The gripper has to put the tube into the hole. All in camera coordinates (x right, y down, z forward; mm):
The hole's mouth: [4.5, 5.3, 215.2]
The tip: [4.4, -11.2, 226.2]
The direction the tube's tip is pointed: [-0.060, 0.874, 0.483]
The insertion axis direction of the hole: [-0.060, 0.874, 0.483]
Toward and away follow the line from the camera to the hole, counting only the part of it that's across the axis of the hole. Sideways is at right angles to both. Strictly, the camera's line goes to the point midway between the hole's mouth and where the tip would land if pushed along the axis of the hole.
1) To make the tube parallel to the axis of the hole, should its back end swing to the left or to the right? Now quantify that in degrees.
0°
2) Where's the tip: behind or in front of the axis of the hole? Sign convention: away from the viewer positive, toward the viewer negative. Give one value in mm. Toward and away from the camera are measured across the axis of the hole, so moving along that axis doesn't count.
+17
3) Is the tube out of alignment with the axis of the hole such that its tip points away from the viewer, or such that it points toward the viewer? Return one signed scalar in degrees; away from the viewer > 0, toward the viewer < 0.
0
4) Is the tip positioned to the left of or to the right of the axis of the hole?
Left
